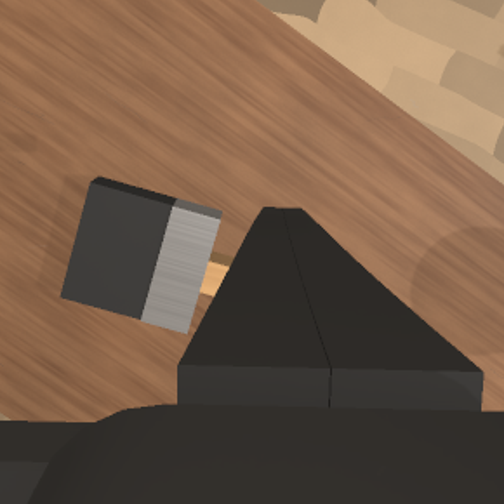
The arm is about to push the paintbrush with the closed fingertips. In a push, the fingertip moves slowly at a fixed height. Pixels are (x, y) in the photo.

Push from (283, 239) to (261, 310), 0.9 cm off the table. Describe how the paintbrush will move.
It slides, and turns clockwise by about 20° (seen from above).
